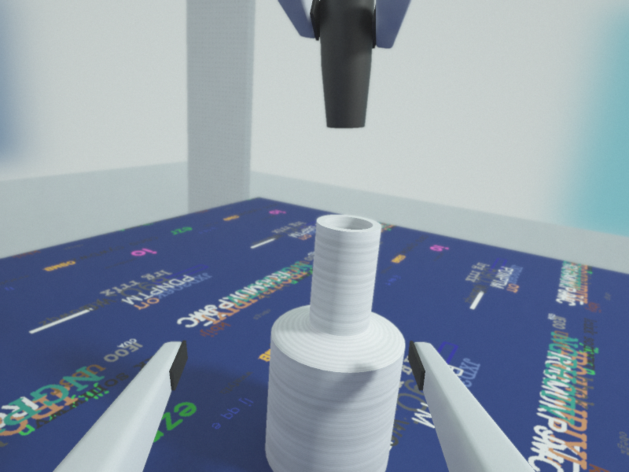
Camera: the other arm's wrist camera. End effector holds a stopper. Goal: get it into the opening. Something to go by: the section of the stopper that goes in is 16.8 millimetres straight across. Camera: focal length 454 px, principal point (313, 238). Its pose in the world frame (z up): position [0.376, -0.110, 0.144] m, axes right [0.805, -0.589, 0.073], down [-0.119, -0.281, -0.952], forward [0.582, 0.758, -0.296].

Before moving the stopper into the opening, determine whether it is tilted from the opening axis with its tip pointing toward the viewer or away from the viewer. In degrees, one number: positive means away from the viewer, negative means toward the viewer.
+2

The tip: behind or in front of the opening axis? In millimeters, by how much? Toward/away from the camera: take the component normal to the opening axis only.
behind, 0.4 mm

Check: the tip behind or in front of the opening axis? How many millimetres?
behind, 0.4 mm

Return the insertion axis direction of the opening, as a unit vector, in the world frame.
[0.00, 0.00, -1.00]

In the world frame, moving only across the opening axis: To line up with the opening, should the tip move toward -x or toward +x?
+x

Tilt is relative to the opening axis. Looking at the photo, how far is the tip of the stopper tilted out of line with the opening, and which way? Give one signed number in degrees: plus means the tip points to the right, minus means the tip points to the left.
5°

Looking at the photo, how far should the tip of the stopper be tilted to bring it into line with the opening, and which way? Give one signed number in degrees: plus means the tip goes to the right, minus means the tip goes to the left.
-5°

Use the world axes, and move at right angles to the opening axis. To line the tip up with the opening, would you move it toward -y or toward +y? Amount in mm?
-y, 3.2 mm

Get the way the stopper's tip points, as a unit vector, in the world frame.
[0.09, -0.03, -1.00]

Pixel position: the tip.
(345, 126)

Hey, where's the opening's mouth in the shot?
(348, 222)

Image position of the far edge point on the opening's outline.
(349, 216)

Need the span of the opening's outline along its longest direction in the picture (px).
48 px

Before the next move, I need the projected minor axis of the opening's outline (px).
12 px

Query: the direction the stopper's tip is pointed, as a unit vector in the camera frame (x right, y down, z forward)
[0.02, 0.95, 0.32]

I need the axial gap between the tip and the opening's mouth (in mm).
34.0 mm

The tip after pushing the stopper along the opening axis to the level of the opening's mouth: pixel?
(337, 221)
